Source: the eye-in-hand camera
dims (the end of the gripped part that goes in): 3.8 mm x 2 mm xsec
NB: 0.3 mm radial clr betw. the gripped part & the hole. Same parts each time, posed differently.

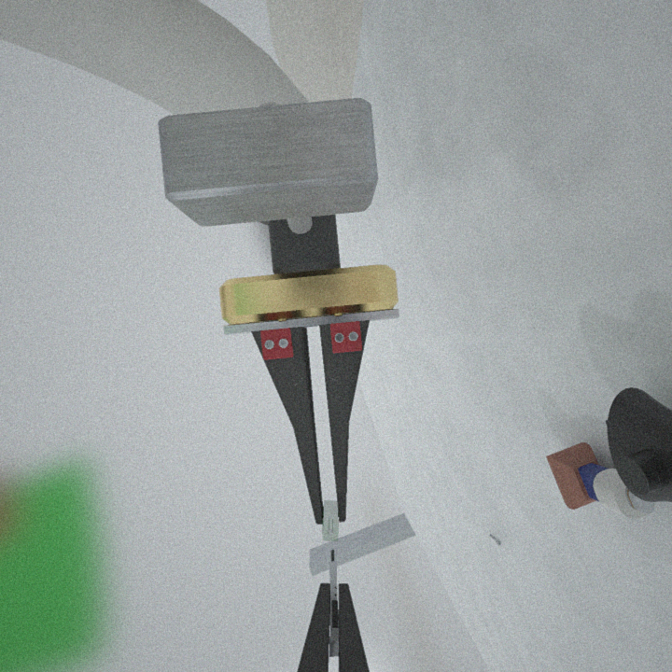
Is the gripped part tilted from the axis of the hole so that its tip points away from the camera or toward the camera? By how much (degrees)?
0 deg

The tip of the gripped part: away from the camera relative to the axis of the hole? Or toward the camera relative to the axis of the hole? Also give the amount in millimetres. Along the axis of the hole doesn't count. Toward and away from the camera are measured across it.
2 mm away

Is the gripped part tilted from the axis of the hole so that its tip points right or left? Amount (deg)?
1 deg left

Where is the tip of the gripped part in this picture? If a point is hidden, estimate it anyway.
(332, 552)

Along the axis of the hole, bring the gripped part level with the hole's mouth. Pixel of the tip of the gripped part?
(332, 535)

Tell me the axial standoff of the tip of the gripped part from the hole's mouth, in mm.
16

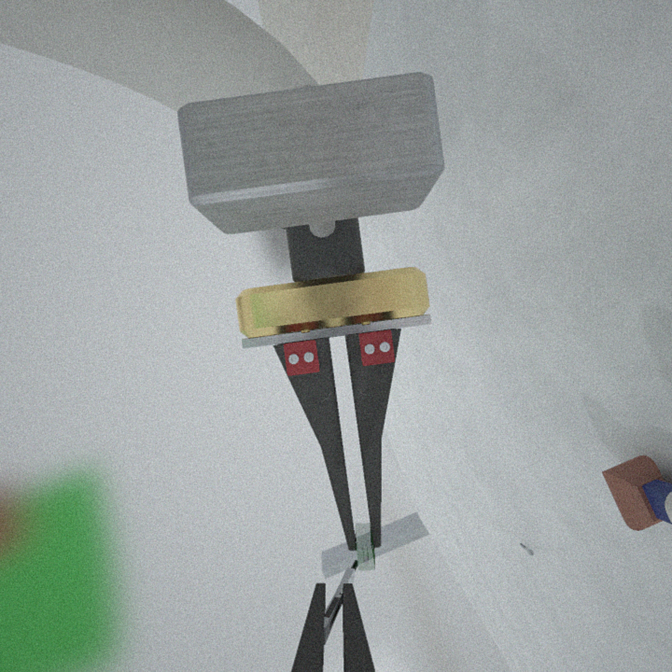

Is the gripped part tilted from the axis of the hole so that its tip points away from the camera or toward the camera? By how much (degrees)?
11 deg away

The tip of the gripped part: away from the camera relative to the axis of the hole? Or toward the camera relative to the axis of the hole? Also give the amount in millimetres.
0 mm

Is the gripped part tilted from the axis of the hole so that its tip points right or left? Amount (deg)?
16 deg right

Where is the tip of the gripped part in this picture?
(356, 563)

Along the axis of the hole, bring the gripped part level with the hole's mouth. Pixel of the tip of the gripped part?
(356, 561)

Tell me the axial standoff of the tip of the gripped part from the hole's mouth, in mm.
2

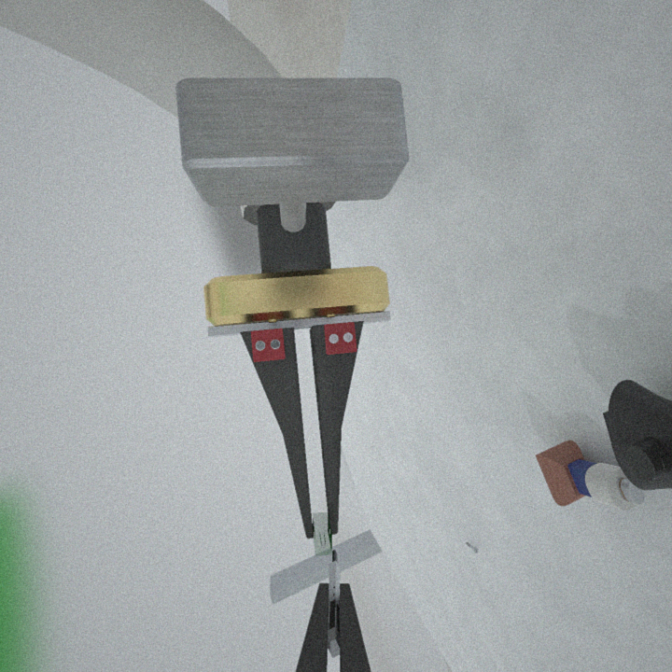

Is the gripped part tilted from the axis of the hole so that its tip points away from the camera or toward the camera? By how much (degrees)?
1 deg toward

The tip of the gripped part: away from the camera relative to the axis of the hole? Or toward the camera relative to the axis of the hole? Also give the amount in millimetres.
3 mm away

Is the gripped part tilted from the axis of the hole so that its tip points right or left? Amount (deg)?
7 deg right

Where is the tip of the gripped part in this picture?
(334, 552)

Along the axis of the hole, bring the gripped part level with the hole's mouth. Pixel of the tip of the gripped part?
(333, 547)

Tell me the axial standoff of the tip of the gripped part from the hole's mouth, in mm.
5

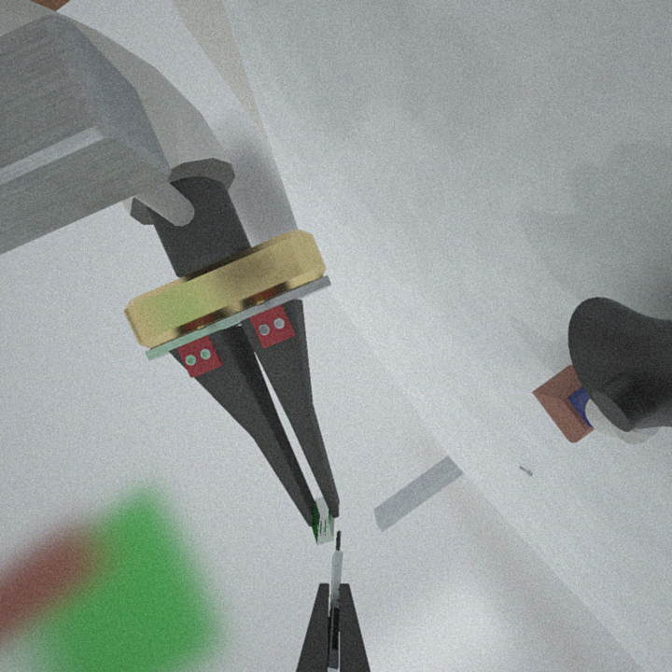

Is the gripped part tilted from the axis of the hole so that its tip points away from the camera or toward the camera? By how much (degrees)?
19 deg toward

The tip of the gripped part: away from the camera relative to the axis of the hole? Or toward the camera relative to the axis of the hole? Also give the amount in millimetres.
3 mm toward

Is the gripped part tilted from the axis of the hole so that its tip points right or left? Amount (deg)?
2 deg right

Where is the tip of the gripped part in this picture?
(338, 532)

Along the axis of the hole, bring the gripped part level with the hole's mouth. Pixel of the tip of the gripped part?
(338, 529)

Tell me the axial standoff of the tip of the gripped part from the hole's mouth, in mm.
2

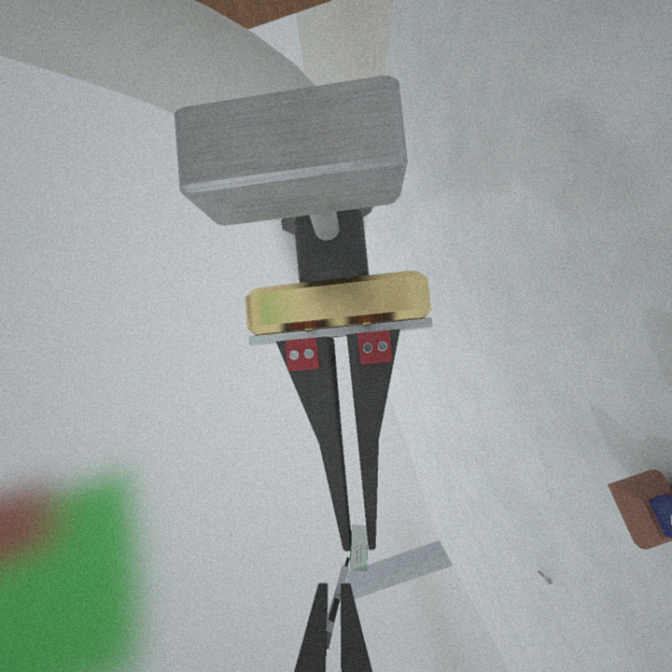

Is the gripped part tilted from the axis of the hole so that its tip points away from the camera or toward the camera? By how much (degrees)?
3 deg away

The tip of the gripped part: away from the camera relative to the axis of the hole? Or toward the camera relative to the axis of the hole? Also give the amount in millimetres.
0 mm

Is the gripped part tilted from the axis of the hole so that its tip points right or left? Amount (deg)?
6 deg right

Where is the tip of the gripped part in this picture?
(347, 560)

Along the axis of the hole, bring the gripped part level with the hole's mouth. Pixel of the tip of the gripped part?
(347, 559)

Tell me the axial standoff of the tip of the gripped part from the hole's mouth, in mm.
0

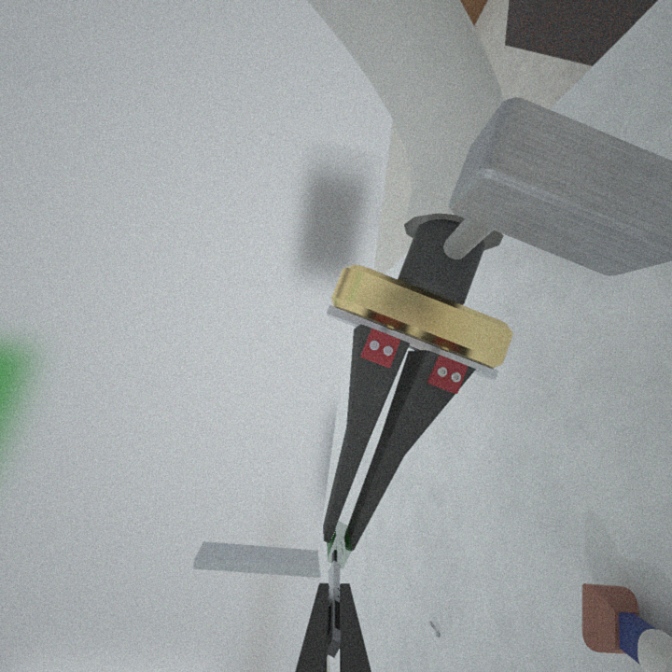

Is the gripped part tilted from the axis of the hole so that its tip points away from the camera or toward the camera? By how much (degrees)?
2 deg toward

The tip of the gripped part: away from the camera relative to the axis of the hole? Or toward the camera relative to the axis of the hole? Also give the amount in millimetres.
2 mm toward

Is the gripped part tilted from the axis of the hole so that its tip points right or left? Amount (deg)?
3 deg right

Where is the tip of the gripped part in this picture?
(334, 552)

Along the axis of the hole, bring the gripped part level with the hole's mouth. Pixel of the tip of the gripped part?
(334, 552)

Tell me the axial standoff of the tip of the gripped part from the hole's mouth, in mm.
1

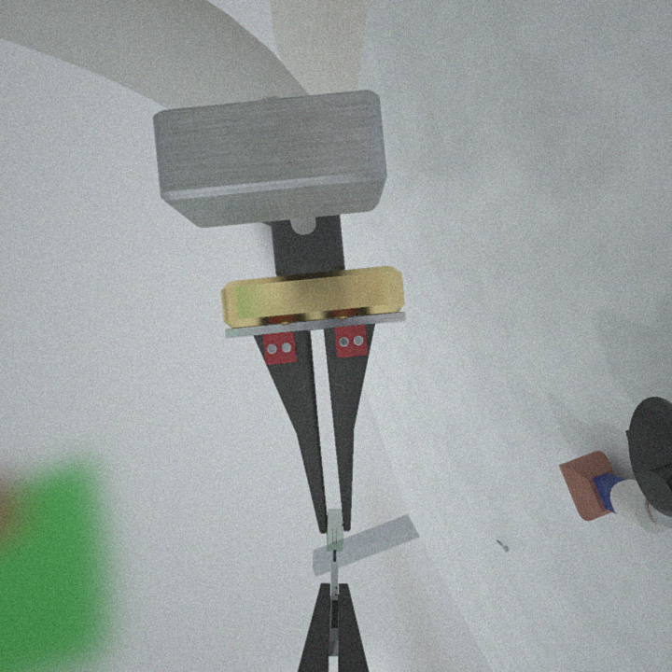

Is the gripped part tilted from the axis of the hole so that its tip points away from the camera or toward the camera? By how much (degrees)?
0 deg

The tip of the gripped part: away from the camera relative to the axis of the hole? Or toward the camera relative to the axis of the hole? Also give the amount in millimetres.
0 mm

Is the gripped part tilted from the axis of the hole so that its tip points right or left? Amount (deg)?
0 deg

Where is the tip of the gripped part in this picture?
(334, 552)

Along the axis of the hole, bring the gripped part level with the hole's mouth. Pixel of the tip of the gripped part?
(334, 541)

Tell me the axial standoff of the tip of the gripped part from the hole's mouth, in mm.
10

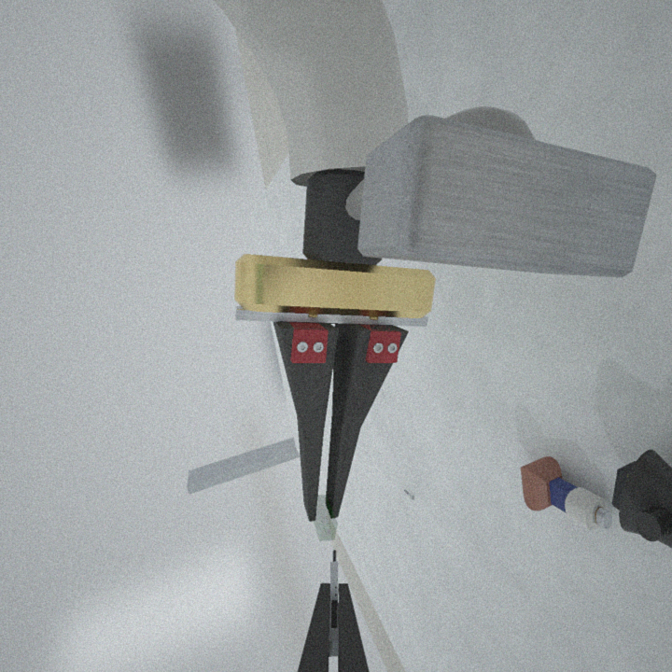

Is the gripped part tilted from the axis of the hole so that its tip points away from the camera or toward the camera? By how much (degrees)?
17 deg away

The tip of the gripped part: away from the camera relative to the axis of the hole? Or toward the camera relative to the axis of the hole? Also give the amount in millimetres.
2 mm toward

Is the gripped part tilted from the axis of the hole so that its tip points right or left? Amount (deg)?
12 deg right

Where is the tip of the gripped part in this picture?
(334, 552)

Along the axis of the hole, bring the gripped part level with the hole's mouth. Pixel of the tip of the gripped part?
(326, 530)

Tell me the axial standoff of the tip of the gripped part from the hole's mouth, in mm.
16
